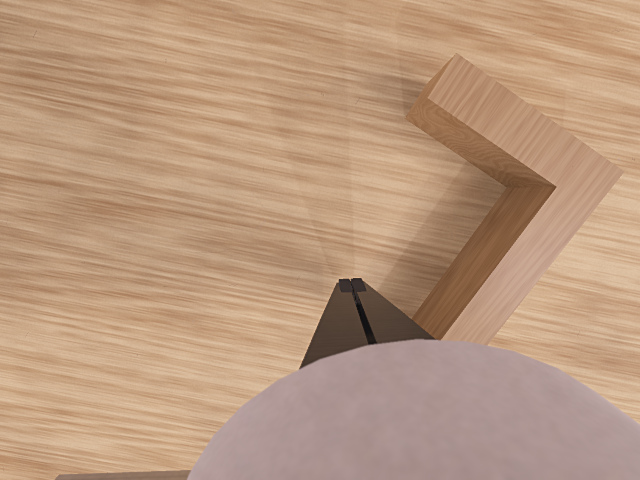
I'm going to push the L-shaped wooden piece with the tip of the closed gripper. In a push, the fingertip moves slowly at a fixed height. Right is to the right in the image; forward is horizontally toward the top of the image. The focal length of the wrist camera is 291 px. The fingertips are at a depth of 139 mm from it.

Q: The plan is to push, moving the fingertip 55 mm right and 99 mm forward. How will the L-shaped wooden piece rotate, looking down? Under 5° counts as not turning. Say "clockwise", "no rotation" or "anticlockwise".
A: clockwise

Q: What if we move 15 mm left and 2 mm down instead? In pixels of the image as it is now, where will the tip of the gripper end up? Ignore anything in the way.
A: [319, 296]

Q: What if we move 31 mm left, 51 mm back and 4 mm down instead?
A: [289, 387]

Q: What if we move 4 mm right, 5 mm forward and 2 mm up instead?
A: [360, 290]

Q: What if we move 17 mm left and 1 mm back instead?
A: [315, 300]

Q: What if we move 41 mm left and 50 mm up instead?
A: [233, 356]
